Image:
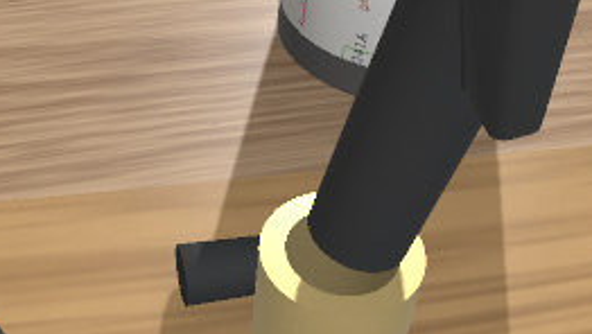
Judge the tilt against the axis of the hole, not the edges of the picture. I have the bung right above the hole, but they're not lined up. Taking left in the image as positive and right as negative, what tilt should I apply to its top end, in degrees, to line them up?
11°

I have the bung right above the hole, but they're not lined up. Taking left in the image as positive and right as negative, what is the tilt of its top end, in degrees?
-11°

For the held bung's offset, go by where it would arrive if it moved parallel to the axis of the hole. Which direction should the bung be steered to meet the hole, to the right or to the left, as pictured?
It should be steered to the left.

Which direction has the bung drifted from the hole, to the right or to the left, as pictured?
It has drifted to the right.

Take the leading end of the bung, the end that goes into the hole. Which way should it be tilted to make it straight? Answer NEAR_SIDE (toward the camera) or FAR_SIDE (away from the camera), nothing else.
FAR_SIDE
